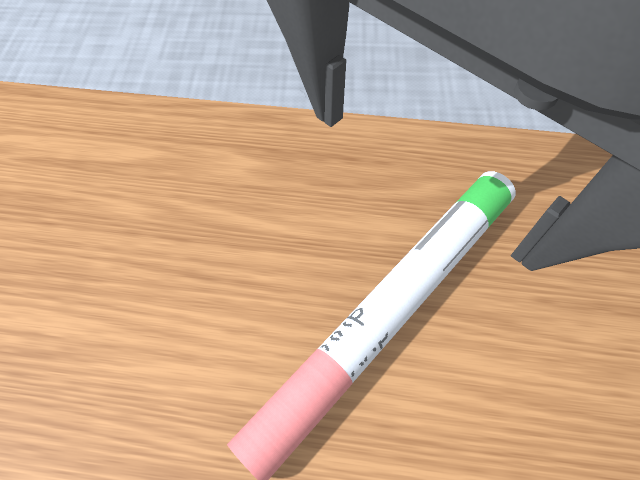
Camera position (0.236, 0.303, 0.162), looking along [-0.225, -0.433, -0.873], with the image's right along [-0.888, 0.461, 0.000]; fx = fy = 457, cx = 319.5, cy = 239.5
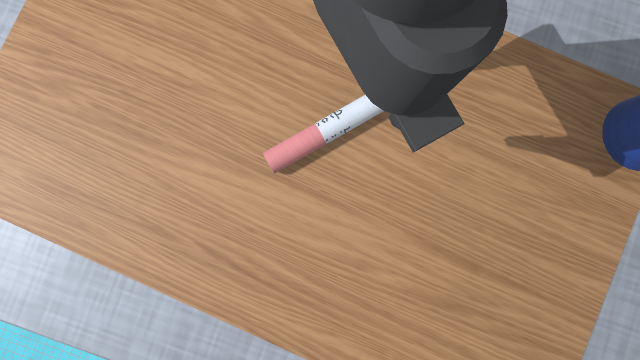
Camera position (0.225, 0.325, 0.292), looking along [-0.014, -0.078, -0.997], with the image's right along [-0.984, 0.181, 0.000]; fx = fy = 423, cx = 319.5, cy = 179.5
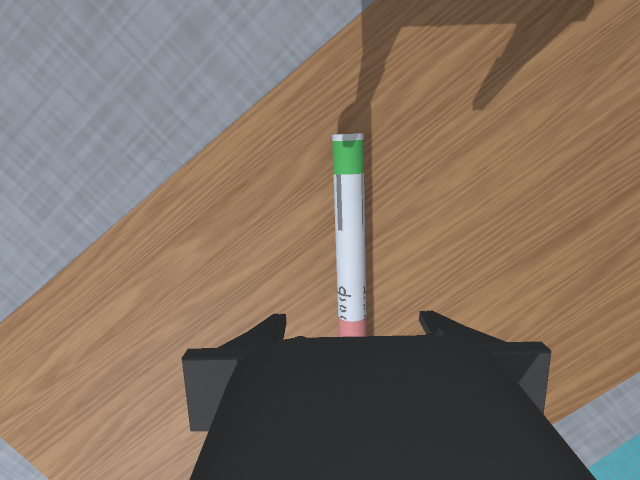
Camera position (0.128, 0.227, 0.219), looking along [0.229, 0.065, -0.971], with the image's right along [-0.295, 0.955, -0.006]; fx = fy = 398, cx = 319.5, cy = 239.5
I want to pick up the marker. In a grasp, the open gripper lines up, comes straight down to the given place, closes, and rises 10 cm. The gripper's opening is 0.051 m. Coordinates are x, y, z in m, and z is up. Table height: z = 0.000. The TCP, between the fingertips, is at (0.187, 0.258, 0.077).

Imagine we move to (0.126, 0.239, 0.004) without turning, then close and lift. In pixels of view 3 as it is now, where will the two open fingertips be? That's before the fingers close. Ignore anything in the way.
(295, 146) and (393, 143)

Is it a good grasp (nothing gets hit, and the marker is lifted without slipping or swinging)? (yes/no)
yes

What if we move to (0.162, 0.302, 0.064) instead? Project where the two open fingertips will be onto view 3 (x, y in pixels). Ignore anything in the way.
(409, 280) and (534, 277)

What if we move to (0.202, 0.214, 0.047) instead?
(190, 293) and (301, 290)
